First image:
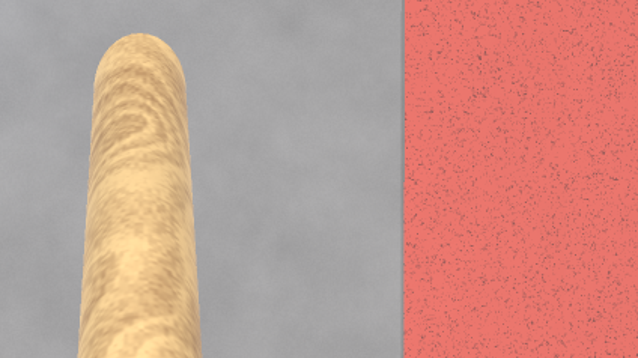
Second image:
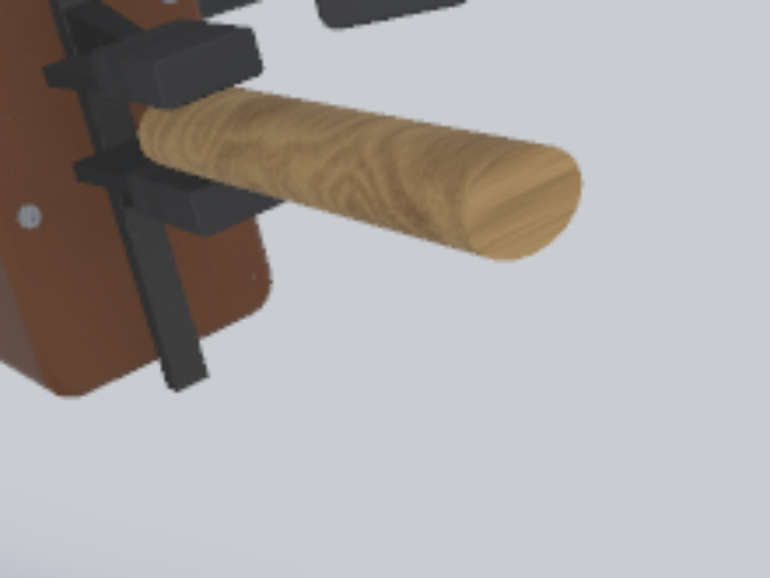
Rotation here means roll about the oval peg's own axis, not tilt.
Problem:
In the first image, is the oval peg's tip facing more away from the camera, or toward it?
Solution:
away
